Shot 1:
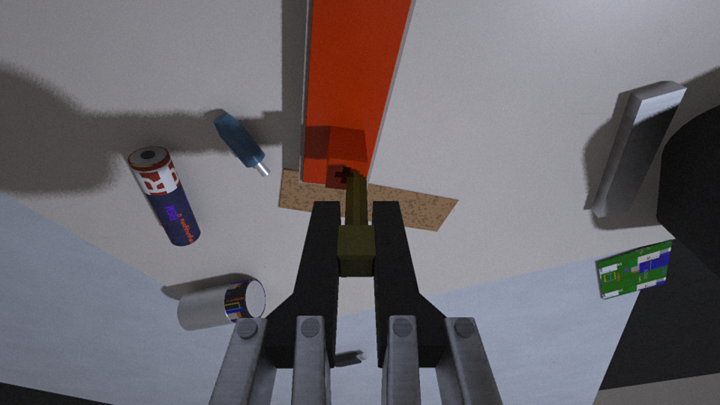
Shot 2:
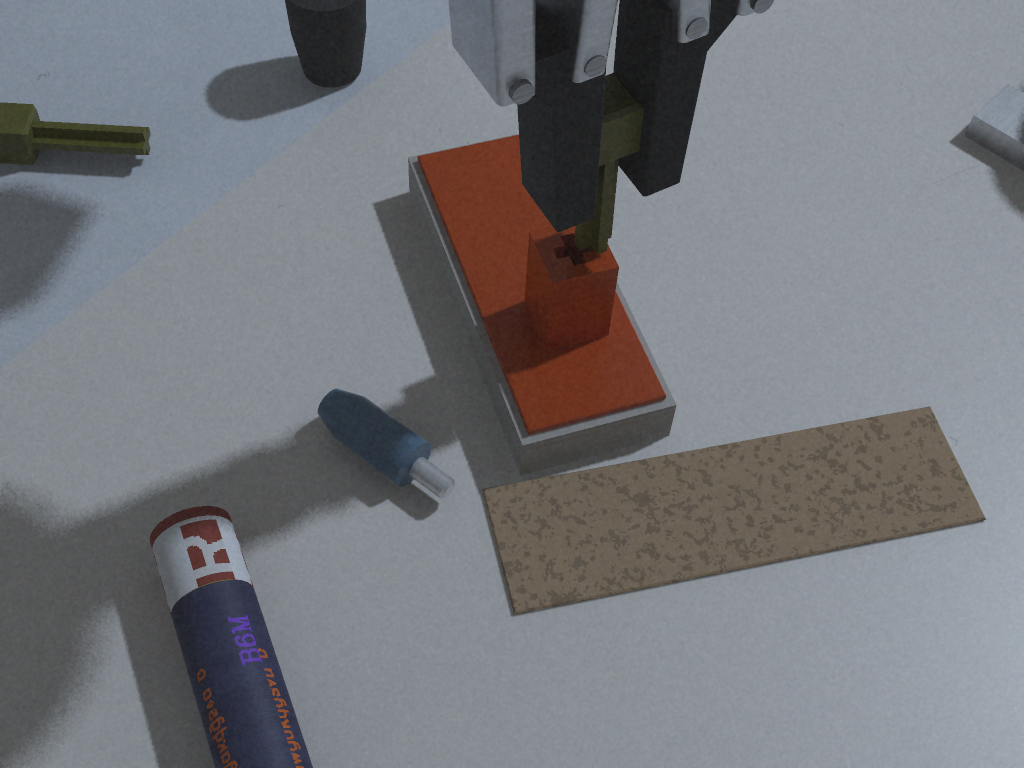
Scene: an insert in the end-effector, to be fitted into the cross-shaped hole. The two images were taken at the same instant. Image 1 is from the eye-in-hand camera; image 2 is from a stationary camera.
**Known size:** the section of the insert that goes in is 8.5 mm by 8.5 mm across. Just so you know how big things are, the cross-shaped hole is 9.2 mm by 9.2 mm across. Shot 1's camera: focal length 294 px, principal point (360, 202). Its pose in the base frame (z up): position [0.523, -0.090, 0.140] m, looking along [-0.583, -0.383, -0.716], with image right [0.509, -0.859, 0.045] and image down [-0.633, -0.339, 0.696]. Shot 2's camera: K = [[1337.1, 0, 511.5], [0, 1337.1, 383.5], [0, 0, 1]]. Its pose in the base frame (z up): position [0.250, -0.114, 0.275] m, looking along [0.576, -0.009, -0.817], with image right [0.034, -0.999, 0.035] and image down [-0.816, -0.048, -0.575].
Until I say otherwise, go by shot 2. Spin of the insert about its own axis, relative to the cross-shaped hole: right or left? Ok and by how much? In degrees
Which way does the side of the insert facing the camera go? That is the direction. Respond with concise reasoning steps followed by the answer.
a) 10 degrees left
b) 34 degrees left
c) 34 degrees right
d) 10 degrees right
Across its tip, its midline runs from (577, 247) to (608, 233)
Matched to the cross-shaped hole, that would run from (575, 244) to (610, 236)
So it's rolled about 10° right
=> d

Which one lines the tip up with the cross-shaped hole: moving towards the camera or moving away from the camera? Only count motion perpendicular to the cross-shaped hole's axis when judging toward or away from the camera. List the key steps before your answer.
Shot 2: tip at (593, 240), cross-shaped hole at (573, 248)
Shot 1: tip at (356, 179), cross-shaped hole at (345, 175)
Let g be the gap along the axis, d the offset away from shot 2's camera, and s the offset to the right in shot 2
s ≈ 4.2 mm
In shot 2 it looks 2.4 mm out along the axis: 0.66 g + 0.75 d - 0.01 s = 2.4
In shot 1 it looks 1.5 mm out along the axis: 0.63 g - 0.64 d + 0.44 s = 1.5
Solving: g = 1.5 mm, d = 2.0 mm
=> Towards

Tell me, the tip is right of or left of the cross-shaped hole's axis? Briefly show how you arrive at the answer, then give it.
Tip at (593, 240), cross-shaped hole at (573, 248)
Gap along the axis ≈ 1.4 mm
Pushed straight in, it lands at (592, 244)
Its miss has a component of 18.0 px right
Scale that way ≈ 4.33 px/mm
Offset = 18.0 / 4.33 = 4.2 mm
=> Right

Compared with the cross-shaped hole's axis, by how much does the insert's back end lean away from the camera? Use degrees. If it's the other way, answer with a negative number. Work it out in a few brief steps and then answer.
Tip at (593, 240)
10 mm back along its center line: (595, 211)
If it were straight, that would be at (596, 211)
The difference has a component of 0.6 px towards the camera
At about 3.29 px/mm, that's 0.6 / 3.29 = 0.2 mm
Its back end leans asin(0.2 / 10) = 1° that way, so its tip points away from the camera
=> -1
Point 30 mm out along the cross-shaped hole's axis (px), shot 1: (346, 228)
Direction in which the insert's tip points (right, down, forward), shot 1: [-0.01, -0.69, 0.72]
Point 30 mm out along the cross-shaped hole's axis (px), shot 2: (584, 156)
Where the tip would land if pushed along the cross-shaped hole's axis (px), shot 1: (356, 176)
